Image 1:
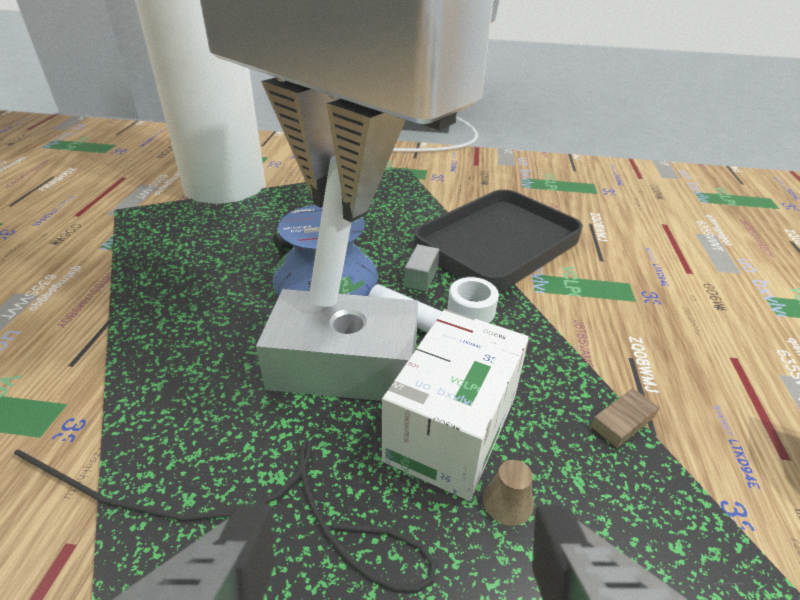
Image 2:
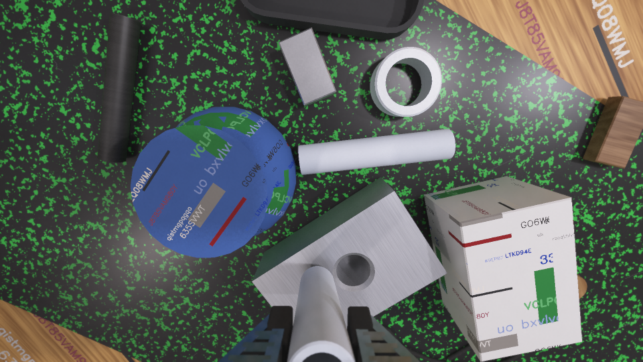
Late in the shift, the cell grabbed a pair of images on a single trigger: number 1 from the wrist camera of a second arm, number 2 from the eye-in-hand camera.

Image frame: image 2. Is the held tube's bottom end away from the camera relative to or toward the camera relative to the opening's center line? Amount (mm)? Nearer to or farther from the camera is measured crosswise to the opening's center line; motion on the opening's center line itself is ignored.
away, 0.1 mm

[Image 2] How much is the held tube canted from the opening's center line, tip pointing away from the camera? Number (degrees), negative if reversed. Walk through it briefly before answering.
If it were straight, the held tube would be seen about 30° from end-on
It's seen about 14° from end-on
Its back end leans 30 - 14 = 16° toward the camera, so its tip points away from the camera
So: 16

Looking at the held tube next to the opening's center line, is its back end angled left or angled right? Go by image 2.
right
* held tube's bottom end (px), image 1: (322, 299)
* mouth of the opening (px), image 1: (348, 321)
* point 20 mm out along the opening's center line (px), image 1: (346, 293)
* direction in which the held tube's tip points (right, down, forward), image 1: [-0.22, 0.87, 0.45]
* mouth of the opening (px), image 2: (353, 272)
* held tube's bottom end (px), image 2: (317, 283)
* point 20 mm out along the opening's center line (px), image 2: (358, 294)
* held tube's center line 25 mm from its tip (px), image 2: (317, 299)
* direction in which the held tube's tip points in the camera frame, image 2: [-0.02, 0.06, 1.00]
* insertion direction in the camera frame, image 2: [0.00, -0.21, 0.98]
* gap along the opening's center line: 7.4 mm
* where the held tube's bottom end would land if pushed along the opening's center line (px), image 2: (317, 275)
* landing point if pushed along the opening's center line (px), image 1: (323, 309)

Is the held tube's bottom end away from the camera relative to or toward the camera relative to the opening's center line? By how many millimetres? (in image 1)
away, 12.3 mm

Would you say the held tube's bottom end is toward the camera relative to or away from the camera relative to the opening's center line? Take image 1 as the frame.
away

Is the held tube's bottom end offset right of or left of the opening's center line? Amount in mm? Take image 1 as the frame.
left, 13.3 mm
